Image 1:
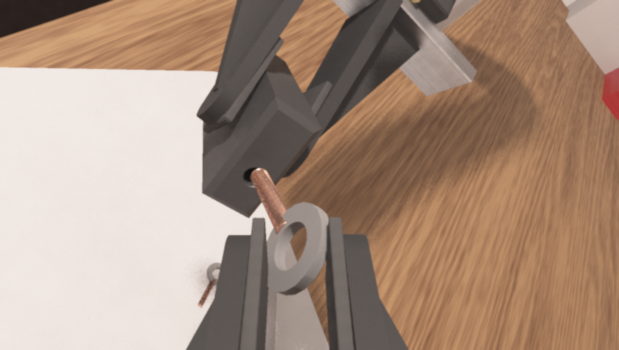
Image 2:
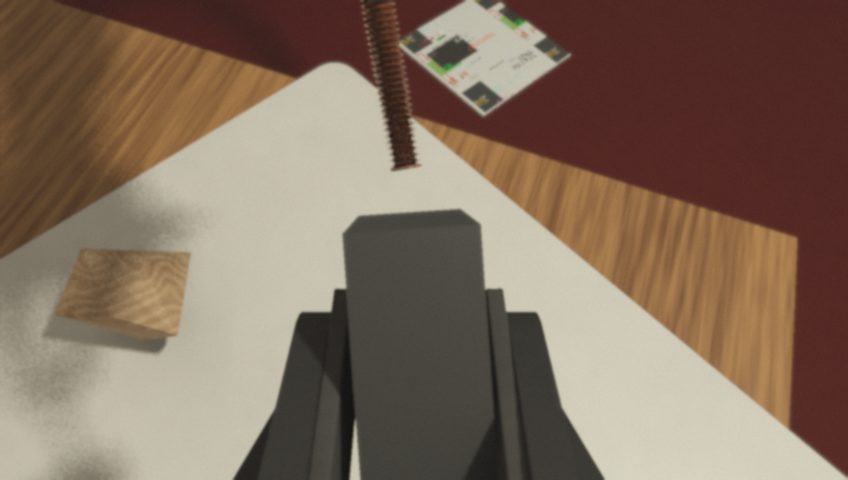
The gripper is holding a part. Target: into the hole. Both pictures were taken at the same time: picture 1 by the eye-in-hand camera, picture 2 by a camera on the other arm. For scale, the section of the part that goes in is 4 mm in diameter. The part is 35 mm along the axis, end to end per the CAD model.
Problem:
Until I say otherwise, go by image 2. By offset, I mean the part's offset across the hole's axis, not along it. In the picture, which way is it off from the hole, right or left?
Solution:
right
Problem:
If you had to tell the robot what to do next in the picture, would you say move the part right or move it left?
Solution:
I'd say move it left.
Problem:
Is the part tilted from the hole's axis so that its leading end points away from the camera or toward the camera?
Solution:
Away
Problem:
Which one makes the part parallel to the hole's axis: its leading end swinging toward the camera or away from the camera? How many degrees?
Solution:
Toward, 5°
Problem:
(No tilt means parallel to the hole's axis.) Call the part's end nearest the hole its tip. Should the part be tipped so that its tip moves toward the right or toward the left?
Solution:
Its tip should move toward the left.
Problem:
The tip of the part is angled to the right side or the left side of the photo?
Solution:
It is angled to the right side.
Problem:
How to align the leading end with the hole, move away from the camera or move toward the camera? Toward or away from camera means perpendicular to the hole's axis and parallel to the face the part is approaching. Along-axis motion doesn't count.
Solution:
Away
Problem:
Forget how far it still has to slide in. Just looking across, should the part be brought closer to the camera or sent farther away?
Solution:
farther away
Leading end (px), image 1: (259, 175)
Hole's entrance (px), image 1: (253, 177)
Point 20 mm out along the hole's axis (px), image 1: (262, 225)
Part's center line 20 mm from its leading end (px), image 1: (284, 225)
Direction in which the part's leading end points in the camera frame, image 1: [-0.32, -0.46, 0.83]
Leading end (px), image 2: (406, 169)
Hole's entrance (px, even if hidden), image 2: (397, 214)
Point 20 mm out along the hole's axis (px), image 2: (386, 53)
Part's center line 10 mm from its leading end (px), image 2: (391, 85)
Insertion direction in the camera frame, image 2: [0.07, 1.00, 0.03]
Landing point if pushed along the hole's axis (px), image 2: (409, 213)
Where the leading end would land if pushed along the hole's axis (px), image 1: (257, 165)
